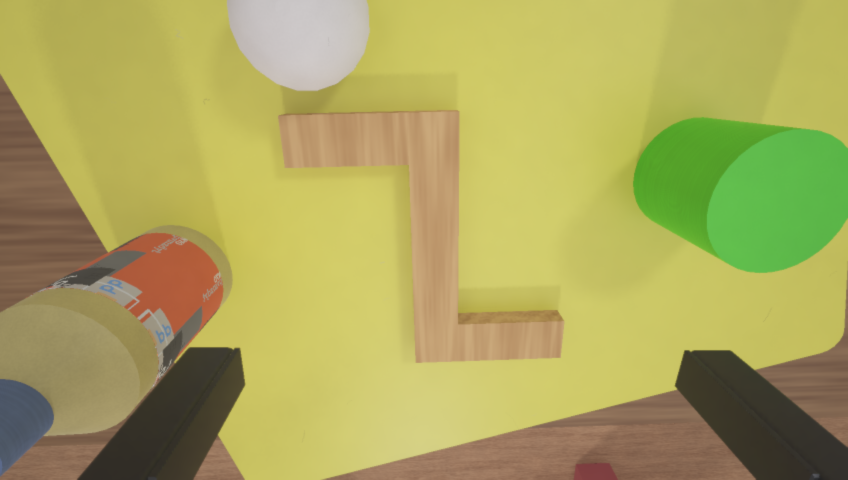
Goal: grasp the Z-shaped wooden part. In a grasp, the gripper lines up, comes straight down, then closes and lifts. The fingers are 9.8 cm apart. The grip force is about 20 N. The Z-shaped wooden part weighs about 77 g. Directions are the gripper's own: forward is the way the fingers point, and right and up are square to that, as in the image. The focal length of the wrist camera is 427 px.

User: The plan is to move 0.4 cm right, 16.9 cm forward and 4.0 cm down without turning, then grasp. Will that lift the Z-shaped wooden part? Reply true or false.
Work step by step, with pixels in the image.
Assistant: Open fingertips: (357, 252) and (513, 254)
Their height above the table: 0.8 cm
Way in: clear.
The fingers overlap it by 0.7 cm from their tips.
Width at the pads: 2.8 cm
Once gripped, the pads press on it head-on.
Weight: about 77 g
Center of mass: (434, 246), 0.4 cm horizontally from the middle of where it's gripped
The pads can hold that.
Answer: true
